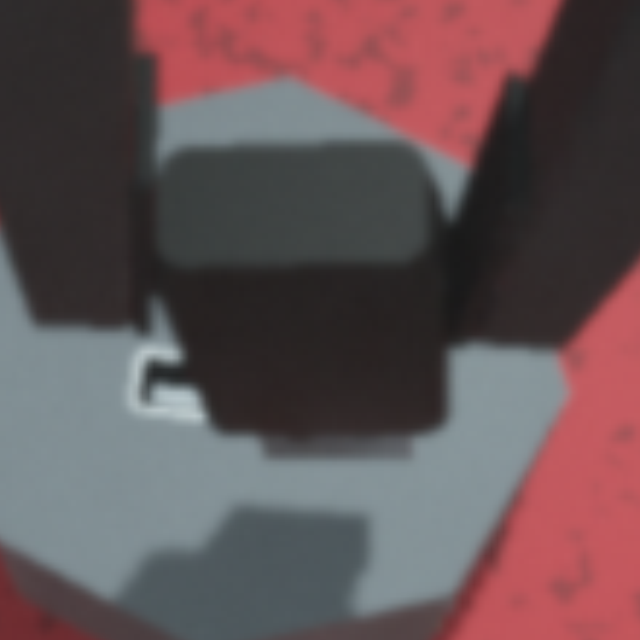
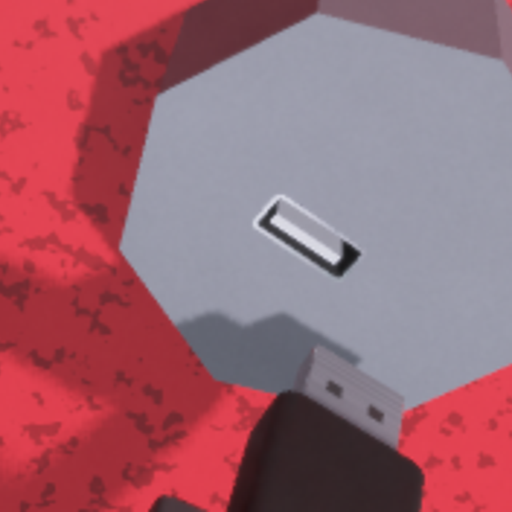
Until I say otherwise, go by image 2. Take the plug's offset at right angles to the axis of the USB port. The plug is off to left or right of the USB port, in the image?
Right

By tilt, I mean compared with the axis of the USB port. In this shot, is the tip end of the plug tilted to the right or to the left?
It's tilted to the right.

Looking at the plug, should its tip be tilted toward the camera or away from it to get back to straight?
toward

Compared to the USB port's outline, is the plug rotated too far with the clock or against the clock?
against

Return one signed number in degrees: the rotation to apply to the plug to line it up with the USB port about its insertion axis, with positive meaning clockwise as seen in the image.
7

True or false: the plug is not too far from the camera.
False
